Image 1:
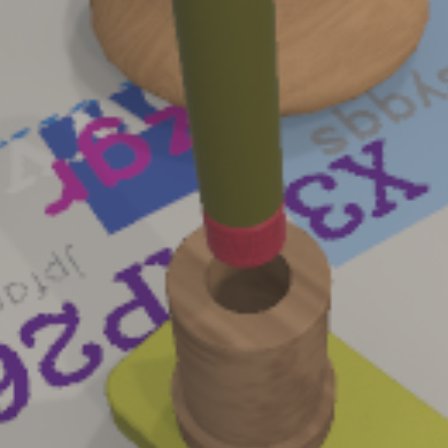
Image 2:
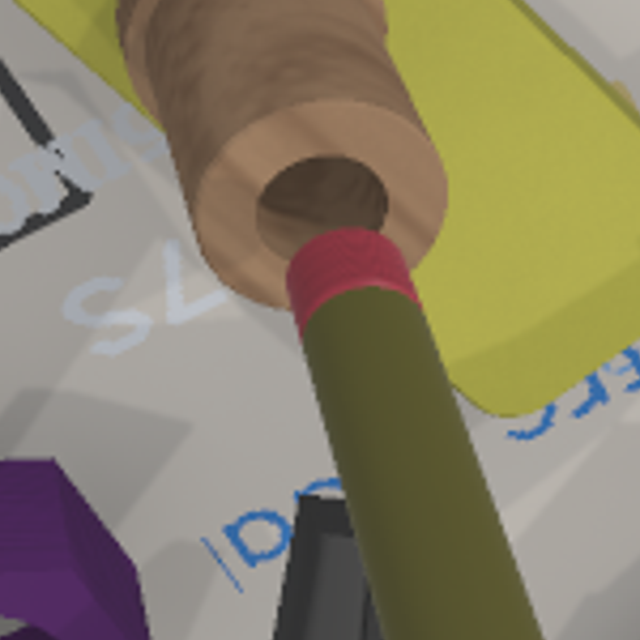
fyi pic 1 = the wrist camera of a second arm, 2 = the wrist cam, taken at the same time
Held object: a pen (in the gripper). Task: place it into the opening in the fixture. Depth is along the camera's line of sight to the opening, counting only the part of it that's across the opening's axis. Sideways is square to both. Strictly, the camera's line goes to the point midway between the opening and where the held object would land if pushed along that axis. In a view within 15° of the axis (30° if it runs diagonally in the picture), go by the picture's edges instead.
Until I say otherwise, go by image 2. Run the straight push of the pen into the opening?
Not yet. Tilt the pen's rear end 2° right, pivoting on its leading end. Then push it straight in.
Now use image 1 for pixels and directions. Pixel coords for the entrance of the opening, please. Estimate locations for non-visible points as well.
x=248, y=277
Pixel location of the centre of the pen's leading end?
x=246, y=239
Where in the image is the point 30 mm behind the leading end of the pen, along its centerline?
x=230, y=81
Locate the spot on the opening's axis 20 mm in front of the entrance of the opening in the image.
x=244, y=187
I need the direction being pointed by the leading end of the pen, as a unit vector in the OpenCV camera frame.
[-0.01, 0.59, 0.81]
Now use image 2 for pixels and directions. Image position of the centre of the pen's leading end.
x=344, y=271
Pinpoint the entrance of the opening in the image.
x=321, y=211
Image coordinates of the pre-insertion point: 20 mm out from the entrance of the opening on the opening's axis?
x=373, y=344
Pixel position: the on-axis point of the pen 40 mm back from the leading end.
x=448, y=595
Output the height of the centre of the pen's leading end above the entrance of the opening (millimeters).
9 mm
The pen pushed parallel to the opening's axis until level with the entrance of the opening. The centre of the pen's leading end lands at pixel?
x=321, y=212
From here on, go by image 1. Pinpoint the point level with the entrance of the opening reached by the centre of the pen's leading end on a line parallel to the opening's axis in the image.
x=248, y=278
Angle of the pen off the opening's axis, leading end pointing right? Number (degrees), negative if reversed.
2
